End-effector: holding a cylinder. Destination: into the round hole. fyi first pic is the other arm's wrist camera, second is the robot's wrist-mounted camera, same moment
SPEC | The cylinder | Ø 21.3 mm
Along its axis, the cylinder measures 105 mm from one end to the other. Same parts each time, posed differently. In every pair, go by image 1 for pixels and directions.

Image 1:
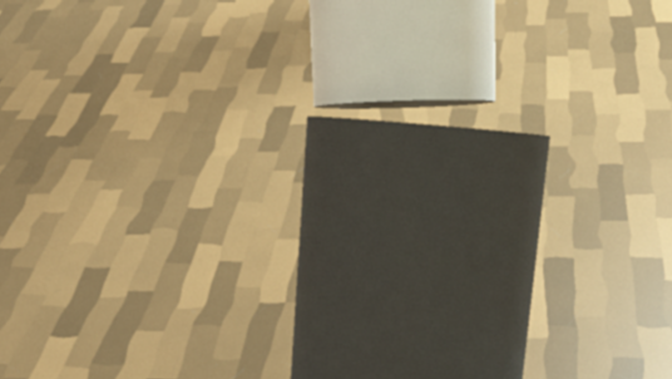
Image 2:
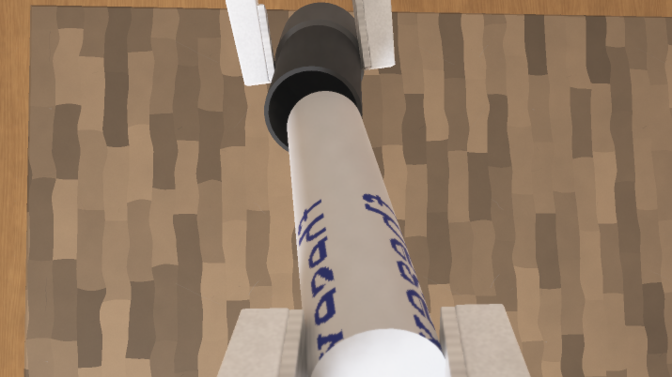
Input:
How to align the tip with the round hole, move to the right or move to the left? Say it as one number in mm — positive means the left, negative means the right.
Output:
-3.0
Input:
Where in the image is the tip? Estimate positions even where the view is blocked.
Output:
(404, 104)
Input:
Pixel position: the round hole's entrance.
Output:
(428, 126)

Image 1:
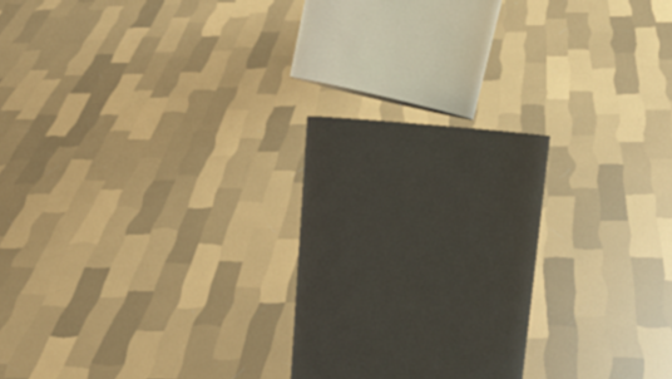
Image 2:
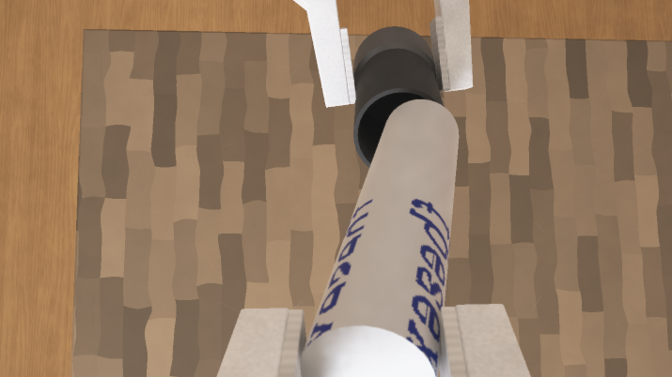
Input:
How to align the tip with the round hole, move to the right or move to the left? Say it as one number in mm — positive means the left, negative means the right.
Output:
-5.5
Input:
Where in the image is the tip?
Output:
(381, 98)
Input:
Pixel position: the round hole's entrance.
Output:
(428, 126)

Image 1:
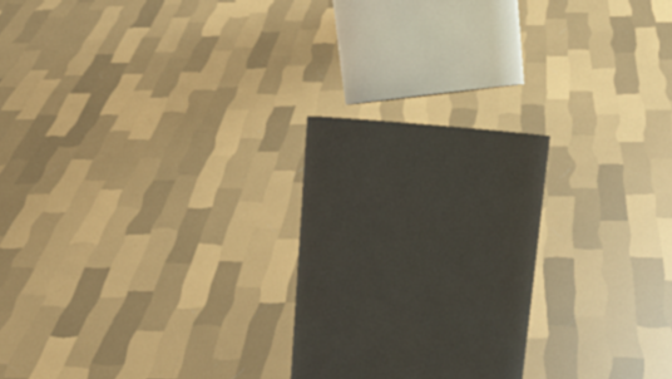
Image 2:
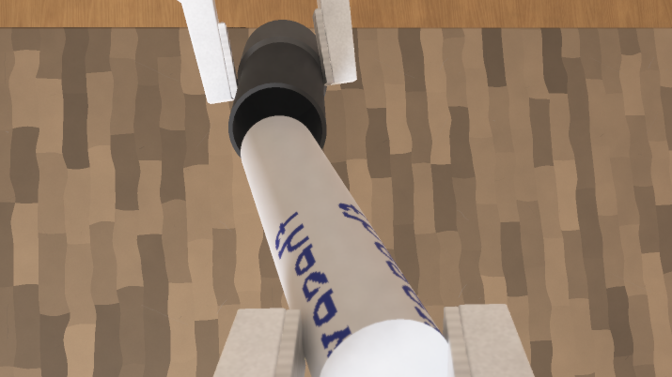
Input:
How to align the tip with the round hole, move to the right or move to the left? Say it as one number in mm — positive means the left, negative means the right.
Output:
0.3
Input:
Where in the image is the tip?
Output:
(434, 94)
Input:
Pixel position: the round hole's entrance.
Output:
(428, 126)

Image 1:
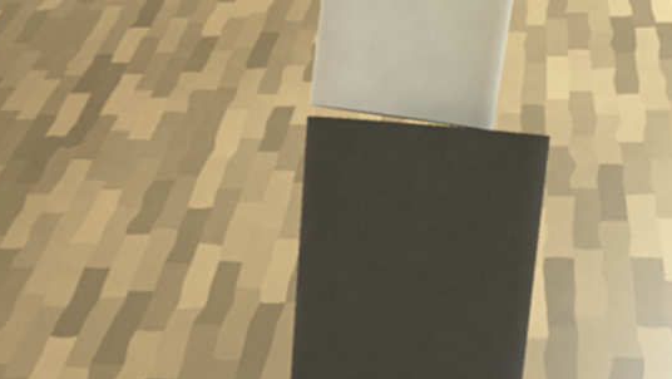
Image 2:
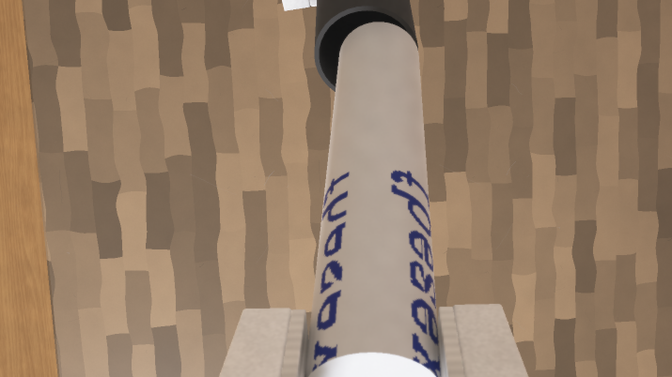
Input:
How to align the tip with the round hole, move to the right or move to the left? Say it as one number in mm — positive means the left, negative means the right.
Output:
-3.2
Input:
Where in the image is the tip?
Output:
(400, 117)
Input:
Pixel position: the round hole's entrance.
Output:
(428, 126)

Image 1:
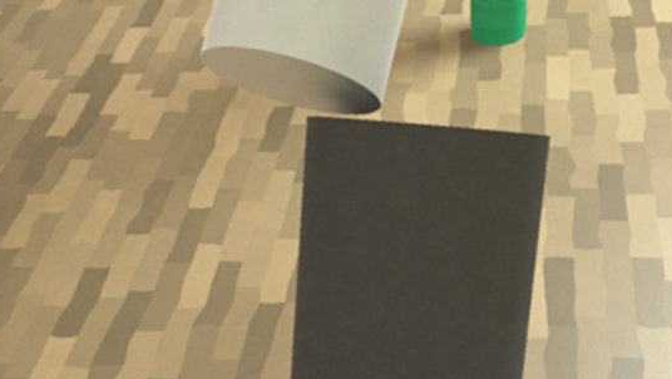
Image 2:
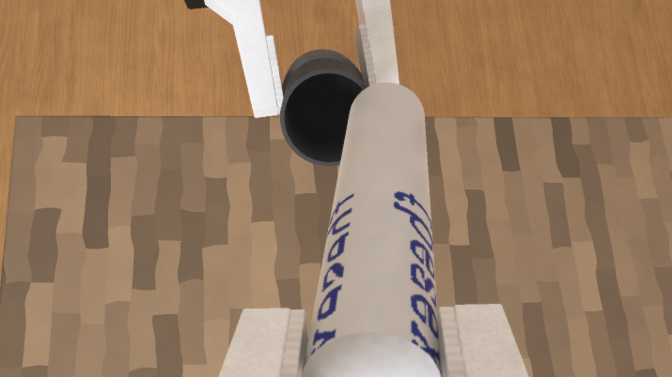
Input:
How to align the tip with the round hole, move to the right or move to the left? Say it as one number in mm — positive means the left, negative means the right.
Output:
-16.0
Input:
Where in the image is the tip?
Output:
(291, 83)
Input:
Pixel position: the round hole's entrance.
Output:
(428, 126)
